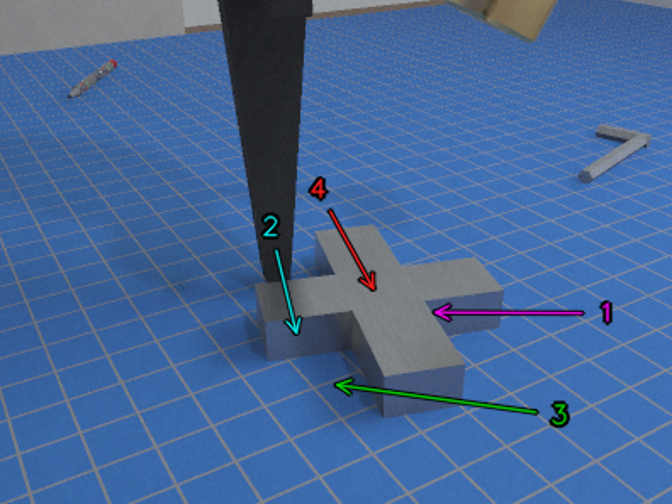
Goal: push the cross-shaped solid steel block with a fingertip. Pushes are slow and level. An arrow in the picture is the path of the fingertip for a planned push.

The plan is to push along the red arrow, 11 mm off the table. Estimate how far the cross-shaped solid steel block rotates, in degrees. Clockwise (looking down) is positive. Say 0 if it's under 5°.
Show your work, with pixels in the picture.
The push goes from (330, 210) to (373, 288).
In the picture, it goes mostly down.
The center of mass is at (377, 306). Projected to the push's height, it's at (378, 299).
The push's line passes through the center of mass.
Pushing down, through the center of mass, slides it with almost no turn.
Answer: 0
